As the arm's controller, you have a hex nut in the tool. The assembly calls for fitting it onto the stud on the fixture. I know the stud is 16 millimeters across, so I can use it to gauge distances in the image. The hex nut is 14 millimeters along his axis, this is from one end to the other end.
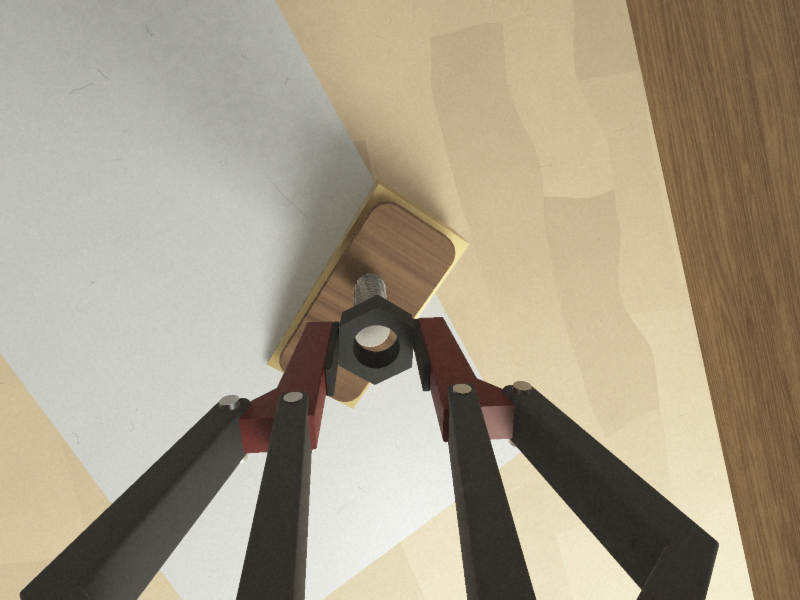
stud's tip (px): [370, 329]

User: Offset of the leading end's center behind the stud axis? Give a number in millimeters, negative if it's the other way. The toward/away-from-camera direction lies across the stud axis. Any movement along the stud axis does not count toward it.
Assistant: -3.7

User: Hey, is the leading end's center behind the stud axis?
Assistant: no
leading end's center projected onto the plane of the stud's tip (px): [375, 320]
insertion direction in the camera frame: [-0.07, -0.33, 0.94]
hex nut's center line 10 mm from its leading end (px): [376, 342]
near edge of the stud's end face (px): [370, 312]
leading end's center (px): [376, 331]
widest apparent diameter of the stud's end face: 36 px
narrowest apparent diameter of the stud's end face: 33 px
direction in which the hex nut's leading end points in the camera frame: [-0.06, -0.33, 0.94]
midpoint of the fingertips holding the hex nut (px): [376, 331]
